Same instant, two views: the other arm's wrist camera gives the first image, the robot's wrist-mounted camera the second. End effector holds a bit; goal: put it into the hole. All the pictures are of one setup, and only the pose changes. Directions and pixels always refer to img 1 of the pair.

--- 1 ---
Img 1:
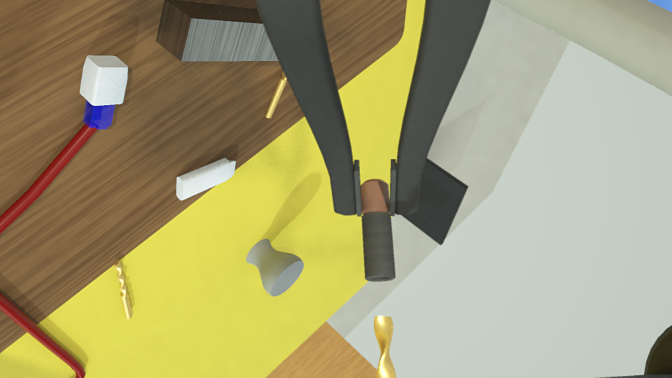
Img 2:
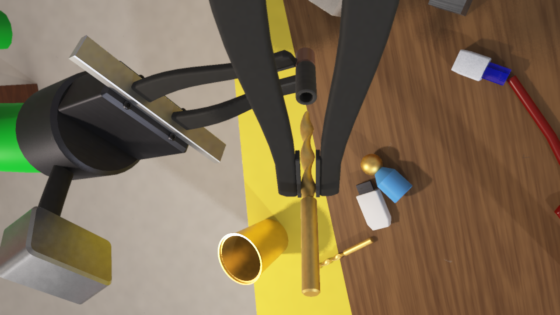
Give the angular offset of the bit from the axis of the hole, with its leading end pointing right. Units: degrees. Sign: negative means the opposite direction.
1
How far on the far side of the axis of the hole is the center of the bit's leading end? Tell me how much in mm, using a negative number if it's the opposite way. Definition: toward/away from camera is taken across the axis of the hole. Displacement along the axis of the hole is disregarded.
0
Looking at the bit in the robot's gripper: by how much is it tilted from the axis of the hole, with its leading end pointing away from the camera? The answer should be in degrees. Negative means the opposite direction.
0
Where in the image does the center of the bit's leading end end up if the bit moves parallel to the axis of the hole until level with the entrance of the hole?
[380, 279]
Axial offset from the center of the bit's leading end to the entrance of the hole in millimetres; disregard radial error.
10 mm

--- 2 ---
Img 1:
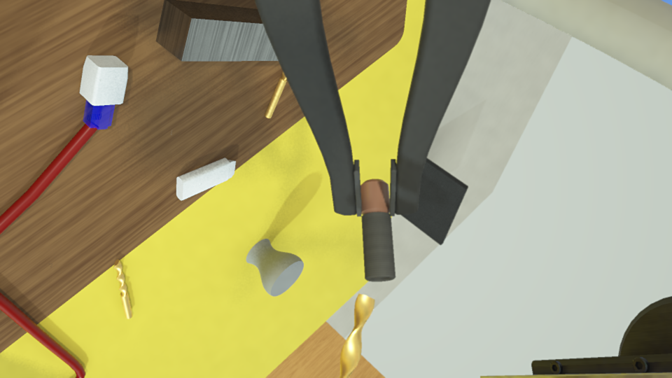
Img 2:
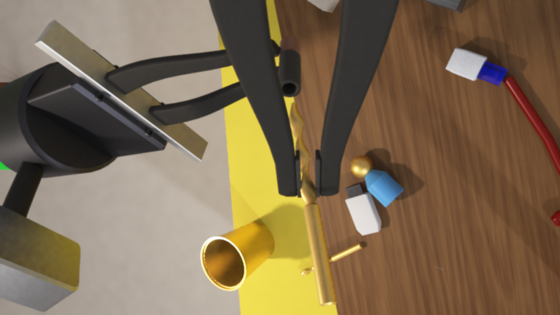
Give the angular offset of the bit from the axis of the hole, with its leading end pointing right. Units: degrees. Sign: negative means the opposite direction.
19
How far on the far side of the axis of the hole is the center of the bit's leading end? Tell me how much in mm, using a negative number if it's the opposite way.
-1
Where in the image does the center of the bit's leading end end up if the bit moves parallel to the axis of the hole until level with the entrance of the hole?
[365, 279]
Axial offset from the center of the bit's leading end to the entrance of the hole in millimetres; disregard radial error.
5 mm

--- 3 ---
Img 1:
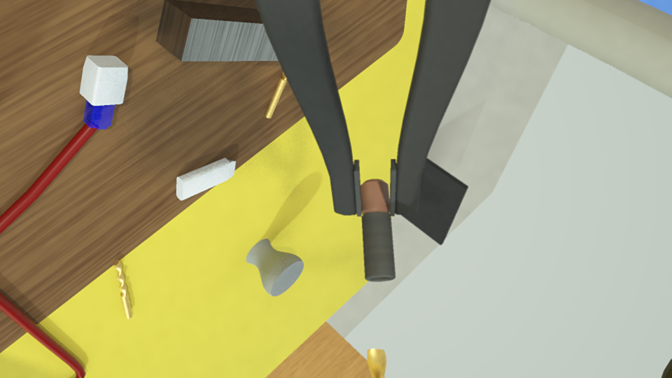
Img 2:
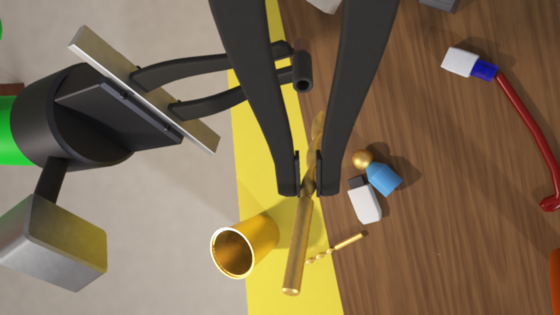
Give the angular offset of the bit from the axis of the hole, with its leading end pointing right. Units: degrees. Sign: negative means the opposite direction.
-3
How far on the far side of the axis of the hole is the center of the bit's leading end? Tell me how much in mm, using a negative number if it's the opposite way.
6
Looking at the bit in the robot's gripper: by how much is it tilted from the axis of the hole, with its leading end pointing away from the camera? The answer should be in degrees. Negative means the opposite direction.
10
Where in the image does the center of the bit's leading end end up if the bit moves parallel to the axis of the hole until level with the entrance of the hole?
[371, 283]
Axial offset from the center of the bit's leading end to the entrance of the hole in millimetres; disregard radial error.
19 mm
